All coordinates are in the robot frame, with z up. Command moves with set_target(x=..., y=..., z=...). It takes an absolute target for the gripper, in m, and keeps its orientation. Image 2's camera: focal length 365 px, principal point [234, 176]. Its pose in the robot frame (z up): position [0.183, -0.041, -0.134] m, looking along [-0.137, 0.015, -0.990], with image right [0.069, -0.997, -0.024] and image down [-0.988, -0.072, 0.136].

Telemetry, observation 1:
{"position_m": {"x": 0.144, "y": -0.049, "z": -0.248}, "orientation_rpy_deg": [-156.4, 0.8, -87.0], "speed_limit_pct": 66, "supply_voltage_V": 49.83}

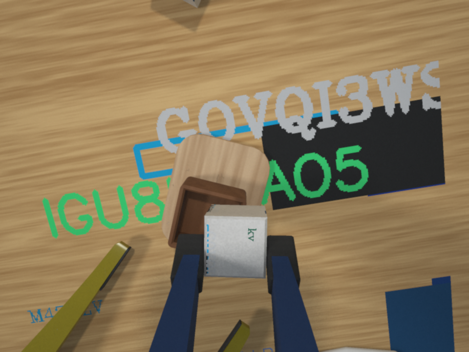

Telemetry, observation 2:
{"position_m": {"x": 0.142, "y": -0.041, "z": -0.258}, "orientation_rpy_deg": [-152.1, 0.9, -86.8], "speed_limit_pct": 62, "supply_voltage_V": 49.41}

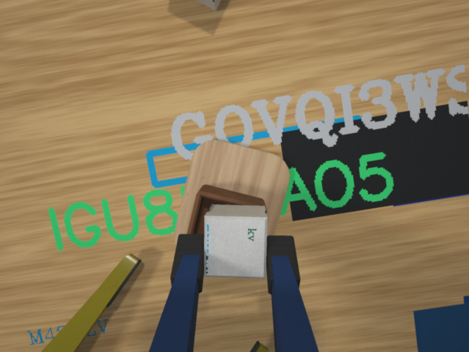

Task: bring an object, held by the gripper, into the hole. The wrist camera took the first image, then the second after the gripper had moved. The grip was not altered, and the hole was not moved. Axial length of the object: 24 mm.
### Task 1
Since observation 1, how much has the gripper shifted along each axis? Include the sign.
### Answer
{"x": -0.002, "y": 0.008, "z": -0.010}
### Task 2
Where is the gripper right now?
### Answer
{"x": 0.142, "y": -0.041, "z": -0.258}
